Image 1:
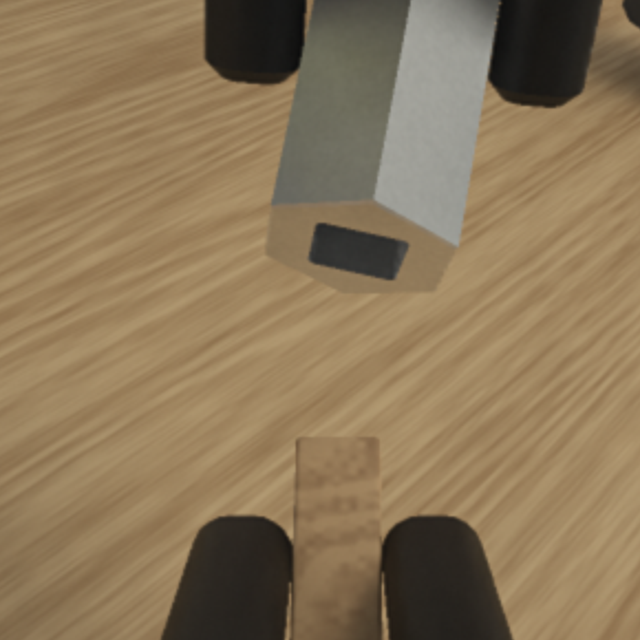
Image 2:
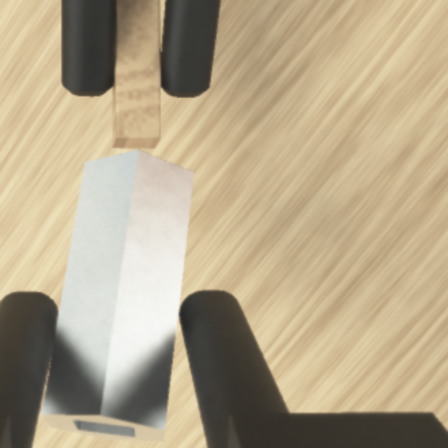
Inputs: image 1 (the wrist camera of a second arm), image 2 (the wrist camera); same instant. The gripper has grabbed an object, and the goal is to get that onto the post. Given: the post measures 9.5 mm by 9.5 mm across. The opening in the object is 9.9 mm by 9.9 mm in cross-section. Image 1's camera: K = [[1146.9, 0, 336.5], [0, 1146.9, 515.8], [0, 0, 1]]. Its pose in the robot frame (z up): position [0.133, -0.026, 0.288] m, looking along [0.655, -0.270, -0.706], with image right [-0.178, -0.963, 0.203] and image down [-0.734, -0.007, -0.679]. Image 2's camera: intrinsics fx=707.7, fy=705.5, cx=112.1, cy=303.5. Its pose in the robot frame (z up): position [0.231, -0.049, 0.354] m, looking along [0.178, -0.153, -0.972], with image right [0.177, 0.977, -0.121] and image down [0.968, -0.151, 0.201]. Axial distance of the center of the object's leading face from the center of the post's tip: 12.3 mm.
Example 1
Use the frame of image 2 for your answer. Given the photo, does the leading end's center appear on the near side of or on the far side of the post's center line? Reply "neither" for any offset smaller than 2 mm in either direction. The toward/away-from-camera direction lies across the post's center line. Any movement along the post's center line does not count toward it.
Near side
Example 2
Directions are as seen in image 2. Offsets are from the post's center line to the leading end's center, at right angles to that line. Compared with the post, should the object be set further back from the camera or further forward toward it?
Further back
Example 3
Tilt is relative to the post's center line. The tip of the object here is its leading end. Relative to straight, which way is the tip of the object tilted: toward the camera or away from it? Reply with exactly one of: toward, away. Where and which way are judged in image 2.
away
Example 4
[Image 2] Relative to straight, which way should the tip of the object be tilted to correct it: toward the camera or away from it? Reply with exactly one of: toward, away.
toward
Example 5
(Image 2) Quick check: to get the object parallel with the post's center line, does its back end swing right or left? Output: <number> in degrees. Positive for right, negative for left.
7
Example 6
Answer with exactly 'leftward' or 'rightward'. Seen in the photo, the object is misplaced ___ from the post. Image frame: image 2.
rightward
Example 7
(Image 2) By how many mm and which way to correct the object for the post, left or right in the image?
1 mm left
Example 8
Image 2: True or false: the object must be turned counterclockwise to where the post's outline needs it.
False
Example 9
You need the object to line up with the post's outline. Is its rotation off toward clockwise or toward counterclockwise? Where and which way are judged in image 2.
It's off toward counterclockwise.
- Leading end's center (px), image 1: (357, 252)
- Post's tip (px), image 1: (338, 460)
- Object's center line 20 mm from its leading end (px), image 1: (388, 88)
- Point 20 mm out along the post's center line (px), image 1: (339, 328)
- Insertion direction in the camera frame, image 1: [-0.01, 0.85, -0.52]
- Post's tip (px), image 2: (136, 143)
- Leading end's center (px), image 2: (139, 181)
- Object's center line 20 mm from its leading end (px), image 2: (125, 281)
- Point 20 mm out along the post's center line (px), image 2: (136, 235)
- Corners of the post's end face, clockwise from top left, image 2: (116, 137), (161, 138), (154, 148), (112, 148)
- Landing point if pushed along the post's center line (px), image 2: (139, 115)
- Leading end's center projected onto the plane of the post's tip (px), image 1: (357, 342)
